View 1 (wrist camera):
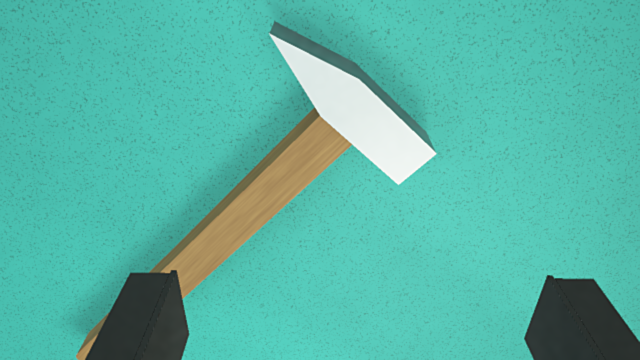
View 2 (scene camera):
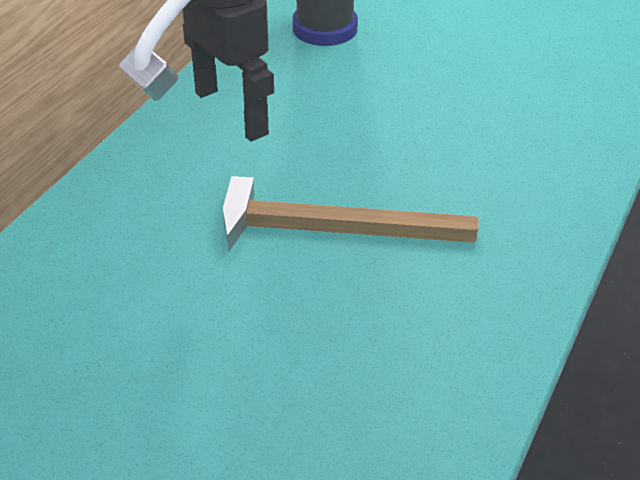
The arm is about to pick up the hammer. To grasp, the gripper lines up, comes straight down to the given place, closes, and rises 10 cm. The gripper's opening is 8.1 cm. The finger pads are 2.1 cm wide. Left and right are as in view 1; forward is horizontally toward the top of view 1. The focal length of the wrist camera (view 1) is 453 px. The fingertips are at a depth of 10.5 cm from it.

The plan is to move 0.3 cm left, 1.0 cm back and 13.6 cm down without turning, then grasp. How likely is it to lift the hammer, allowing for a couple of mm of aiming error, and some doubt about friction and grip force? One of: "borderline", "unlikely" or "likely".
unlikely
